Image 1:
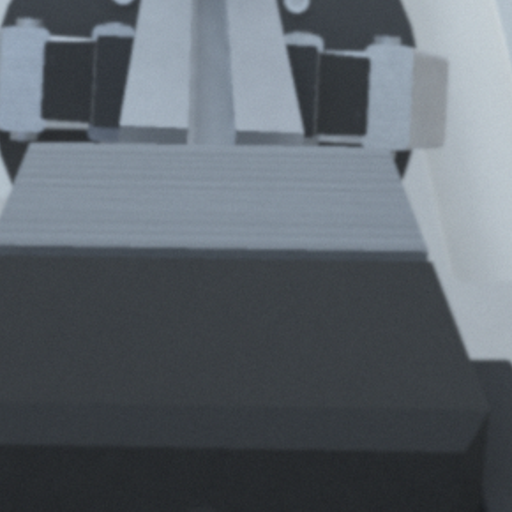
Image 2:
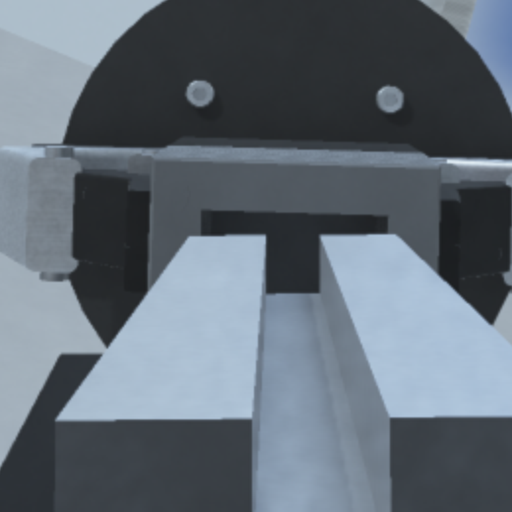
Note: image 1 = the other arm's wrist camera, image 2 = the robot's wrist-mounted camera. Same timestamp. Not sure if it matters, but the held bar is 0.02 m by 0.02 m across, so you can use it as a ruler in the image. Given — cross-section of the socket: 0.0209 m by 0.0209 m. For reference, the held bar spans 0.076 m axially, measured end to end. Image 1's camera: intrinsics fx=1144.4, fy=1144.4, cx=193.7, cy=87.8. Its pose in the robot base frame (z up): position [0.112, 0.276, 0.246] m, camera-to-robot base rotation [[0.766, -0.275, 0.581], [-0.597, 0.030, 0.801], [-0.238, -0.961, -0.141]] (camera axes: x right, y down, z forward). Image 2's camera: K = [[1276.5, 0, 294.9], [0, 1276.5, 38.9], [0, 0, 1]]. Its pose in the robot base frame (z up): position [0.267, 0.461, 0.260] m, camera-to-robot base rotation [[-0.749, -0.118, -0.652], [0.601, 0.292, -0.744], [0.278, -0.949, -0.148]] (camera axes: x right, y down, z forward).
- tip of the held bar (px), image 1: (207, 211)
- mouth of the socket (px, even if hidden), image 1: (207, 301)
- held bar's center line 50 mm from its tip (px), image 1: (206, 60)
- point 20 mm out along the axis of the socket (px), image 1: (208, 212)
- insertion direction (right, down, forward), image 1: [-0.02, 0.32, -0.95]
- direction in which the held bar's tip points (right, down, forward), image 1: [-0.01, 0.36, -0.93]
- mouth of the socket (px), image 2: (292, 306)
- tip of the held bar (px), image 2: (293, 339)
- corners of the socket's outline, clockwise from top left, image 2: (201, 209), (388, 215), (383, 403), (195, 398)
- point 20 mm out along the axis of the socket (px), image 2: (292, 345)
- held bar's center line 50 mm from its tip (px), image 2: (306, 490)
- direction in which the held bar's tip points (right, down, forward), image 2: [-0.02, 0.06, 1.00]
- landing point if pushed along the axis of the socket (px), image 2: (293, 302)
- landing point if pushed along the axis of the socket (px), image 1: (206, 297)

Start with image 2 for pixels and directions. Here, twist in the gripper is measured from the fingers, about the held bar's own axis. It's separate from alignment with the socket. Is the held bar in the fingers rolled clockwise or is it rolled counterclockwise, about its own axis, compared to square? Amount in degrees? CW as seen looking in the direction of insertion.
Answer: 0.0°

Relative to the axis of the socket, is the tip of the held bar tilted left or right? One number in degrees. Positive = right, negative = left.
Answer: -0.7

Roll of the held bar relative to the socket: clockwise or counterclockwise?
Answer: counterclockwise

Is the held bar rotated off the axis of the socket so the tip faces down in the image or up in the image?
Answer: down

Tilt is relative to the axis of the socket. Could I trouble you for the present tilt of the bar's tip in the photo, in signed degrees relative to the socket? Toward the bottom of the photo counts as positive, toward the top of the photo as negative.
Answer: +2.2°

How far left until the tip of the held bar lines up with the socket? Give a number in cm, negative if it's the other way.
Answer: 0.0

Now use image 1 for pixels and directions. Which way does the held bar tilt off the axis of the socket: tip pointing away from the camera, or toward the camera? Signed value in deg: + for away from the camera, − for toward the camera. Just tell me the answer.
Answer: 2.3
